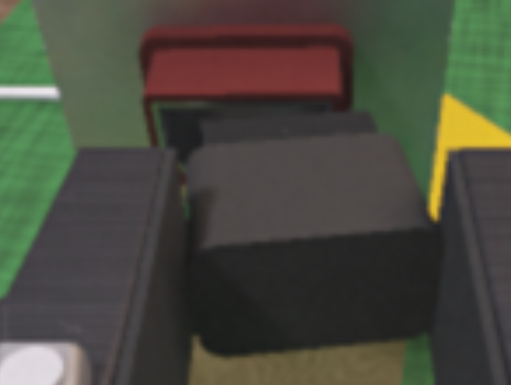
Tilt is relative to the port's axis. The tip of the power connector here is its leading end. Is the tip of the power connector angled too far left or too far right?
Too far left

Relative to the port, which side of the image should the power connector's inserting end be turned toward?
Right

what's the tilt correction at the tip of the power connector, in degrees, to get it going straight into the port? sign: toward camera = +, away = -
+8°

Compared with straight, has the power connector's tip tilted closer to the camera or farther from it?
Farther from the camera.

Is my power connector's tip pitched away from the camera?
Yes.

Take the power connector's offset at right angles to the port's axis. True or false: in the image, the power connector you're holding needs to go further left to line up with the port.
True

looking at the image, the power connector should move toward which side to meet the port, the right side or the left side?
the left side

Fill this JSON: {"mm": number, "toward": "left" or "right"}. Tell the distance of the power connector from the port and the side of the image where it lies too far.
{"mm": 5.7, "toward": "right"}
